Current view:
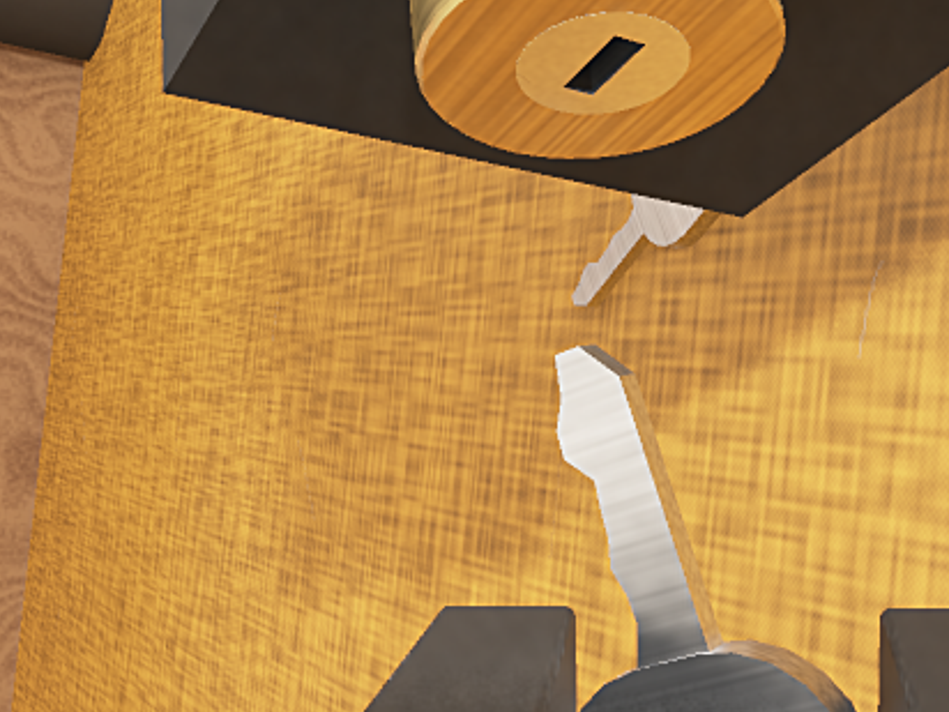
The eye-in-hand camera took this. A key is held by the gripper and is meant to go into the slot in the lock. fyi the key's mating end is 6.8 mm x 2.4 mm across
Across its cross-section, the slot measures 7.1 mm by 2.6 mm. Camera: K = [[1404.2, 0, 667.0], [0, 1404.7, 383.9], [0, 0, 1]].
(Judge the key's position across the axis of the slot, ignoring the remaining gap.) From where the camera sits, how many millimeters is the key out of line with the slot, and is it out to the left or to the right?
5 mm, to the left

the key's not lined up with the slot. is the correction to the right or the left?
to the right

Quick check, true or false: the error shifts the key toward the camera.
False

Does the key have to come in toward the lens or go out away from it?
in

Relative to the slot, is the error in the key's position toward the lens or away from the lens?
Away from the lens

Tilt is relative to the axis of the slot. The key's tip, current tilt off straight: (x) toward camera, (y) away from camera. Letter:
x

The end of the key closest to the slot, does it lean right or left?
It leans left.

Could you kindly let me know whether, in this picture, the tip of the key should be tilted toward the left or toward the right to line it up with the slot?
The tip should be tilted toward the right.

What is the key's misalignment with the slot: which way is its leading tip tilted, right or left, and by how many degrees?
Left, 10 degrees
